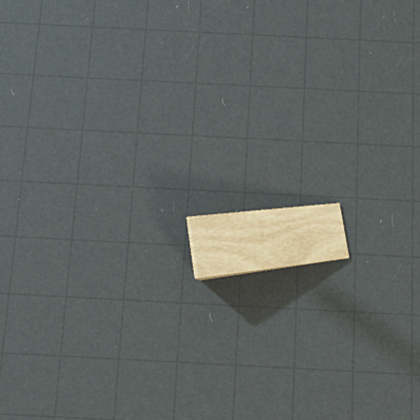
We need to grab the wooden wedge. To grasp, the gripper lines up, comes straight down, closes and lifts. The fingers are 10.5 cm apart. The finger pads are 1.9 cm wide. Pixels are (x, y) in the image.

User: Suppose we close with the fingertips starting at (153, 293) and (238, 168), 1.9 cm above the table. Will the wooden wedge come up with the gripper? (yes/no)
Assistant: no
